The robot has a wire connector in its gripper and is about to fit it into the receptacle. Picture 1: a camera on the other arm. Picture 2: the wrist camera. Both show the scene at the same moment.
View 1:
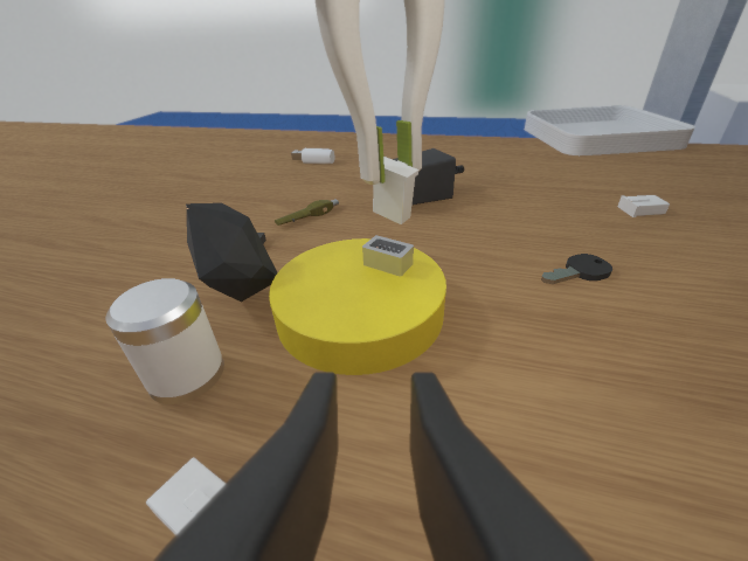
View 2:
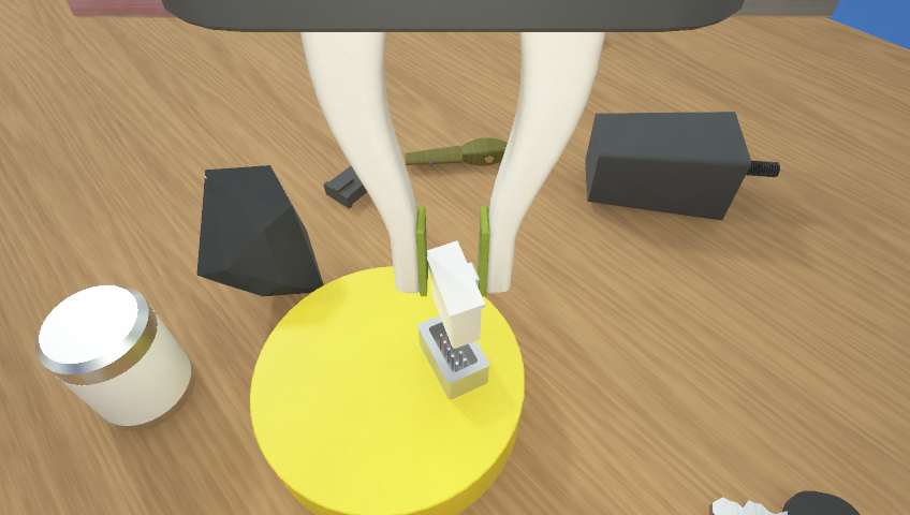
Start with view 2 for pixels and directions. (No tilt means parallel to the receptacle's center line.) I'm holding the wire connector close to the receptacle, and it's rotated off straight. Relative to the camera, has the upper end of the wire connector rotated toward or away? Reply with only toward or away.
toward
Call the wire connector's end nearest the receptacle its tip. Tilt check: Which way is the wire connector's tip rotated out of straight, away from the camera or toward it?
The tip is rotated 10° away from the camera.
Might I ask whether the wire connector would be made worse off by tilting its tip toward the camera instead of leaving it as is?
No
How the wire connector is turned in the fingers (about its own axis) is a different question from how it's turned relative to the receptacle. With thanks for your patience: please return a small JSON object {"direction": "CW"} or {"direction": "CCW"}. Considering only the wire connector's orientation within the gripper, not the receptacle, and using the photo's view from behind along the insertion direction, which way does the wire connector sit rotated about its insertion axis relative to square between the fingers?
{"direction": "CCW"}
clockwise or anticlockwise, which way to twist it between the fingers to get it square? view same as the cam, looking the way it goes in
clockwise
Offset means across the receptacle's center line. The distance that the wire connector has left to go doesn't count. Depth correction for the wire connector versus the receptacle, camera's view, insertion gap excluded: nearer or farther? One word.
farther
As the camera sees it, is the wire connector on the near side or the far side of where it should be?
the near side
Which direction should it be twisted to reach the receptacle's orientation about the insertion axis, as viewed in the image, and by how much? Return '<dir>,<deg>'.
counterclockwise,6
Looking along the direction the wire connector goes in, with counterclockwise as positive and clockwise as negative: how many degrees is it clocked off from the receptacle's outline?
-6°
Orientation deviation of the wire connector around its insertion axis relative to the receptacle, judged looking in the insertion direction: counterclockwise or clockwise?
clockwise
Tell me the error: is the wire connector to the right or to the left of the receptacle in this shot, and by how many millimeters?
To the right, 1.0 millimeters
